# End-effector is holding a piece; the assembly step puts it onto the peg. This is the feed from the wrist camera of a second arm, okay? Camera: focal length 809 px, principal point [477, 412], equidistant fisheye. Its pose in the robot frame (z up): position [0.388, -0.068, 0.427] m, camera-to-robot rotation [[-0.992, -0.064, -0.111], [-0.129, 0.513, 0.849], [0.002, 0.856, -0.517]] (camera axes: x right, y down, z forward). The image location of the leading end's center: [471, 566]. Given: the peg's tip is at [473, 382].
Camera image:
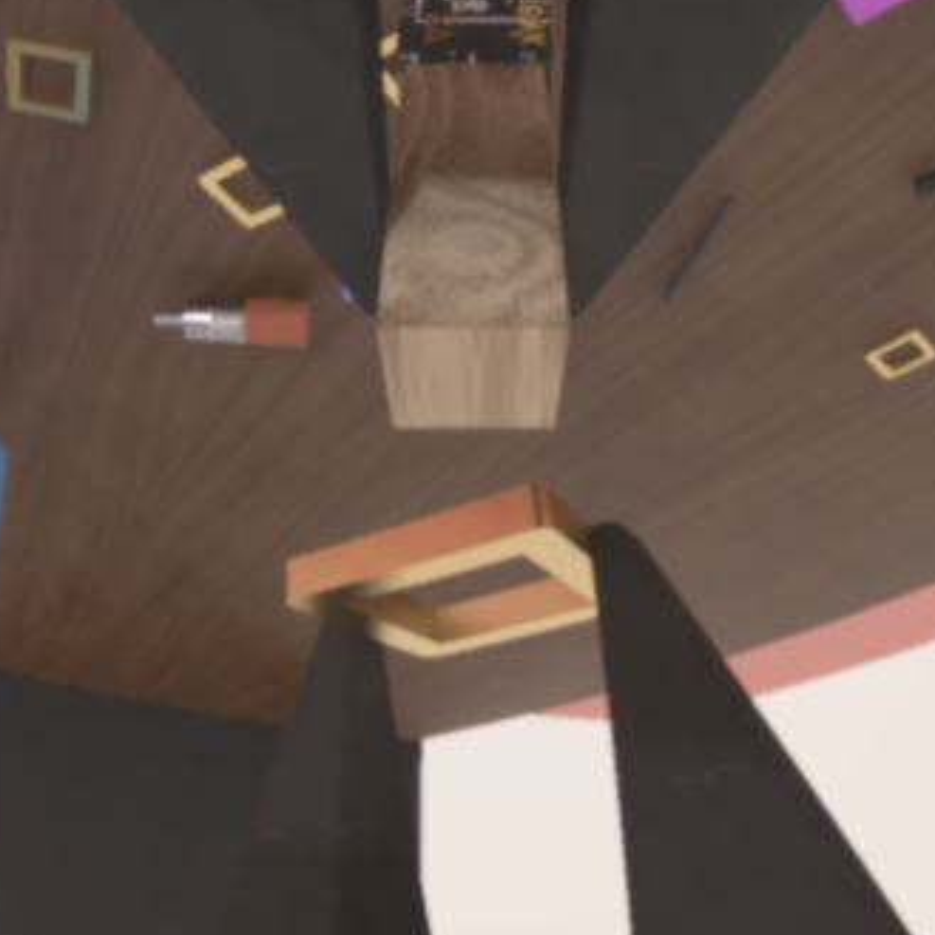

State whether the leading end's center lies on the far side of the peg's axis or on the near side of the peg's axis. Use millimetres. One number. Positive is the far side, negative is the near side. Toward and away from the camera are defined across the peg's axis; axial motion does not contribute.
+7.2

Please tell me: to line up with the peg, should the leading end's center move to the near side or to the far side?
near side

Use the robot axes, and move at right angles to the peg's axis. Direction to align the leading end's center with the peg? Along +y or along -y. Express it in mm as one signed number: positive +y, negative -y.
-7.1

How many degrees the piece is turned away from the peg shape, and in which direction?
27° counterclockwise

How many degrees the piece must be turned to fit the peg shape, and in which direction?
27° clockwise

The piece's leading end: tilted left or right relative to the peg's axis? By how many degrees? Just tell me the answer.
left, 6°

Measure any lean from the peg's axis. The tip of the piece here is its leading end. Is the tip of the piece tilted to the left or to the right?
The tip is tilted to the left.

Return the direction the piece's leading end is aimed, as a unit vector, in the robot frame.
[0.10, 0.03, -0.99]

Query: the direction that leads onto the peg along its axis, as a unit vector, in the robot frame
[0.00, 0.02, -1.00]
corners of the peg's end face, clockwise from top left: [376, 328], [569, 328], [554, 427], [393, 427]
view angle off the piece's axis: 69°
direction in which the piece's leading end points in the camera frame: [-0.10, -0.84, 0.53]
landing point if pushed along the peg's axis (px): [472, 415]
